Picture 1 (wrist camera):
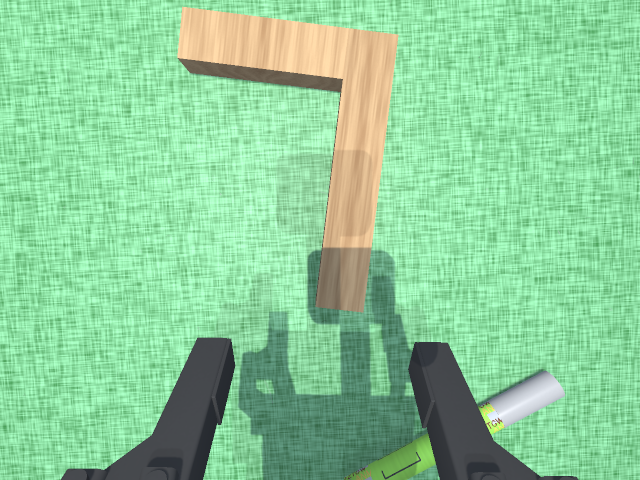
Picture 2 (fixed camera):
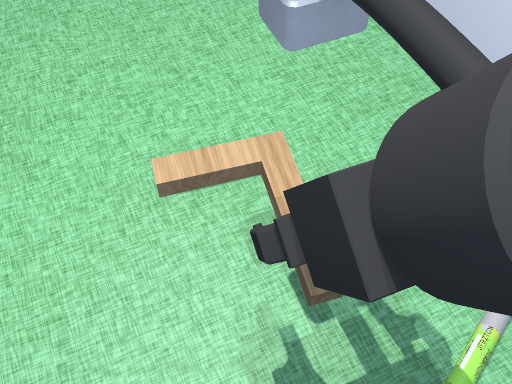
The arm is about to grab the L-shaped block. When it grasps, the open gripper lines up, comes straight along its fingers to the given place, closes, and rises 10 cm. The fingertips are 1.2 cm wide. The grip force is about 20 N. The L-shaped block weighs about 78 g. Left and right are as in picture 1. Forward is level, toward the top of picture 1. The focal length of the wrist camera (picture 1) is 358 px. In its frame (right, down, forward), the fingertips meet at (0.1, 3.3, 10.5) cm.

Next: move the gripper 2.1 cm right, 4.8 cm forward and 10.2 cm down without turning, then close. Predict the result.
It's held firmly, and lifts cleanly.

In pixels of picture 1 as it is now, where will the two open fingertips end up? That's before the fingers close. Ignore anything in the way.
(309, 205) and (400, 207)

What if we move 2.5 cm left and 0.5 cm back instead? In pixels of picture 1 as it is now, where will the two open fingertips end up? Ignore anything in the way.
(146, 370) and (324, 373)

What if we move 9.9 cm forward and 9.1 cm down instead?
(270, 107) and (367, 110)

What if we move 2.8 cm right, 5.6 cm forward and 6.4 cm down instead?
(323, 182) and (435, 185)

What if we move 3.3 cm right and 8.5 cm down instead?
(332, 294) and (430, 296)

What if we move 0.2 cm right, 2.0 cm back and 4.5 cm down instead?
(263, 359) and (387, 362)

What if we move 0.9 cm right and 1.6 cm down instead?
(272, 335) and (426, 338)

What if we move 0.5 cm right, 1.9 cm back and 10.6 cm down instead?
(283, 319) and (370, 321)
